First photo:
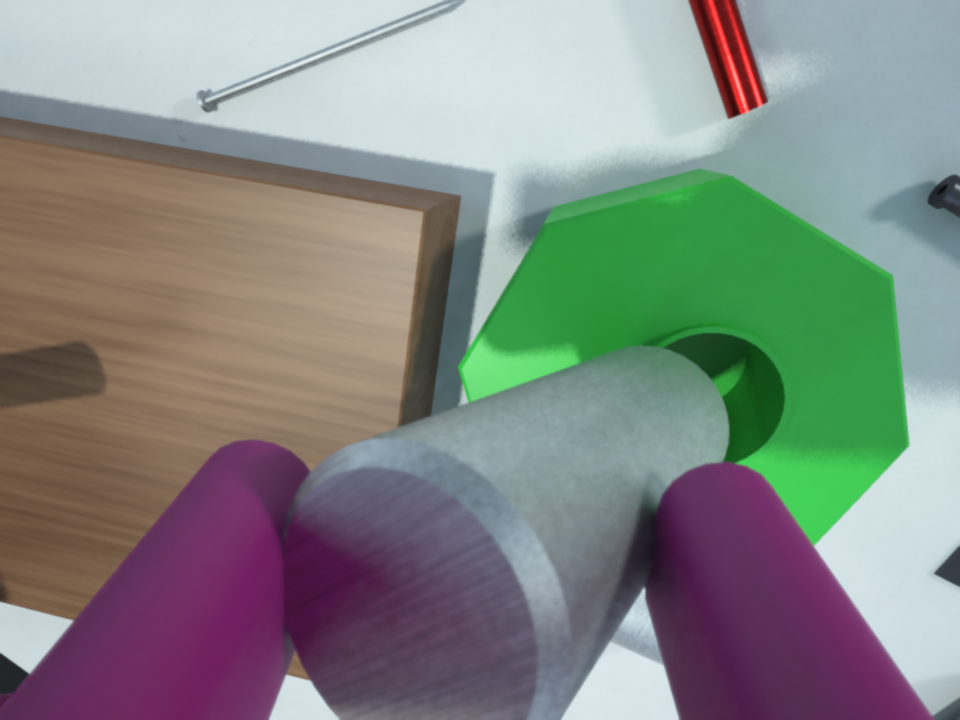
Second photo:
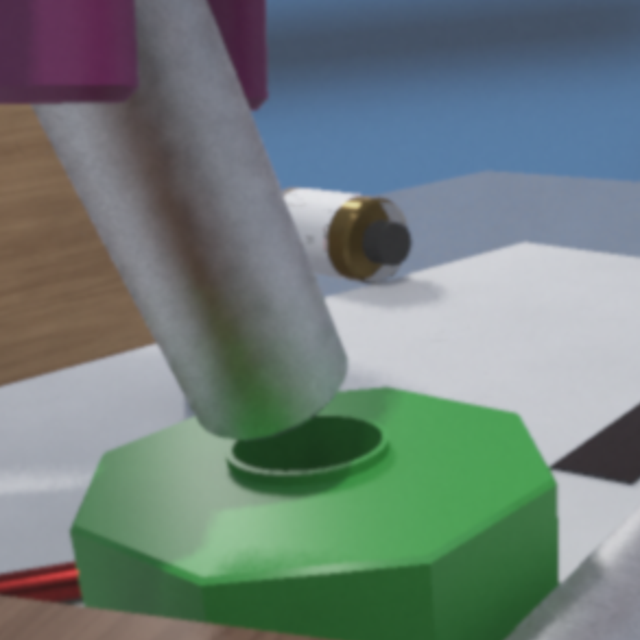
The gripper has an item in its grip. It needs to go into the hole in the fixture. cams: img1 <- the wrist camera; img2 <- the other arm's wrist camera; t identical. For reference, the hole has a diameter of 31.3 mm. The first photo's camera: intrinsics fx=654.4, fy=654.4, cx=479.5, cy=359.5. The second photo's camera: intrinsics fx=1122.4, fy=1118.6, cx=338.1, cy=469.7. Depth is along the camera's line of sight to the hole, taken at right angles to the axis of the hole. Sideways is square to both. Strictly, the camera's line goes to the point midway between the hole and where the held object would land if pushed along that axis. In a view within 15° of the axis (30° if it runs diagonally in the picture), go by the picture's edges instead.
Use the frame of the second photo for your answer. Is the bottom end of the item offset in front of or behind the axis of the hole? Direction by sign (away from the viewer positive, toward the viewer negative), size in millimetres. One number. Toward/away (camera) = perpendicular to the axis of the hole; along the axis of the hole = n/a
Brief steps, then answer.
The second photo: leading end at [274, 392], hole at [307, 442]
The first photo: leading end at [647, 423], hole at [707, 402]
Let g be the gap along the axis, d the offset away from the second photo's camera, and s the offset to the right in the second photo
s ≈ -5.3 mm
In the second photo it looks 10.0 mm out along the axis: 0.93 g + 0.36 d = 10.0
In the first photo it looks -11.9 mm across the axis (right is positive): 0.99 d - 0.17 s = -11.9
Solving: g = 15.8 mm, d = -12.9 mm
Final answer: -12.9

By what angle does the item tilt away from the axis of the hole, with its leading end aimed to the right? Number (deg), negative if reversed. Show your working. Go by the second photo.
Leading end at [274, 392]
50 mm back along its center line: [166, 158]
If it were straight, that would be at [242, 119]
The difference has a component of 75.9 px to the left
At about 5.99 px/mm, that's 75.9 / 5.99 = 12.7 mm
Its rear end leans asin(12.7 / 50) = 15° that way, so its leading end points to the right
Final answer: 15

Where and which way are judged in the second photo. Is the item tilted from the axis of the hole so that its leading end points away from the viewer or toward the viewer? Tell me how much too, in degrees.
17° away

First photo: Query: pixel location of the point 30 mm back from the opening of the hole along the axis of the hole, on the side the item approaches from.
[736, 467]

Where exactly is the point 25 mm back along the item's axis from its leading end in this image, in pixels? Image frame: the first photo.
[606, 454]

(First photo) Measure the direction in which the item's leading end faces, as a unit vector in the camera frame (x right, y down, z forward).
[0.48, -0.12, 0.87]

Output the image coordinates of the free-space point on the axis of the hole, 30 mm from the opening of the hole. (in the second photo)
[291, 300]

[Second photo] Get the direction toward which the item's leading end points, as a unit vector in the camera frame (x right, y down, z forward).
[0.31, 0.72, 0.62]

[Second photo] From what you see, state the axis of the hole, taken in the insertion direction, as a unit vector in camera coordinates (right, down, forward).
[0.09, 0.92, 0.38]

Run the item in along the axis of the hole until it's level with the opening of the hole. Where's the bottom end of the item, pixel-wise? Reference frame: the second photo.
[283, 468]

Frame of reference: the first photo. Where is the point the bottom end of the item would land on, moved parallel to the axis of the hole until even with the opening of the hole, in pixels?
[641, 394]
